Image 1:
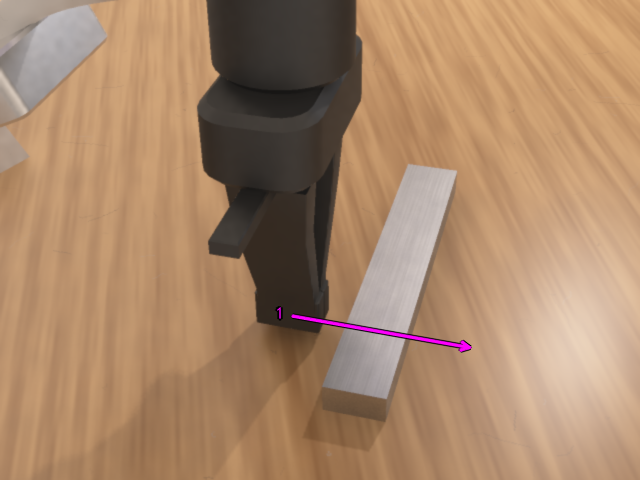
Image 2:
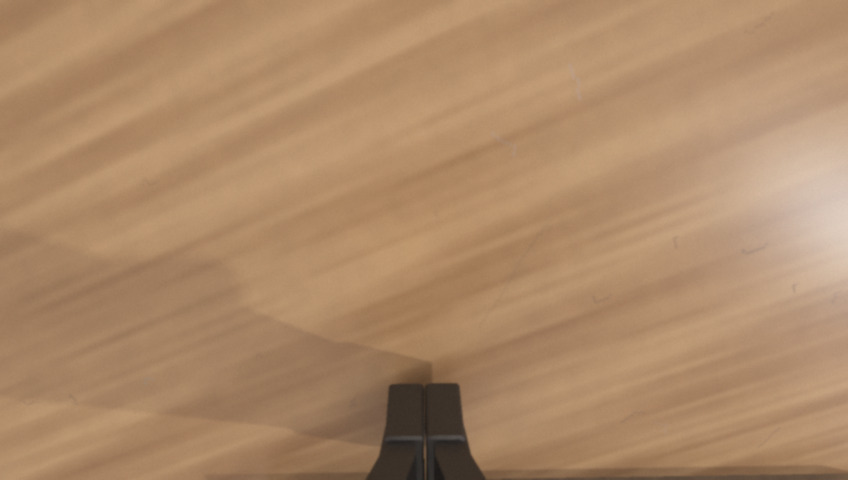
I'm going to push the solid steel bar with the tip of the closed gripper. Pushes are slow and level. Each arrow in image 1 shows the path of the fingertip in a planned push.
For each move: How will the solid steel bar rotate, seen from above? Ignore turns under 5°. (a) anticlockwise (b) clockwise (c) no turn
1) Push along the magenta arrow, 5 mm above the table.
a
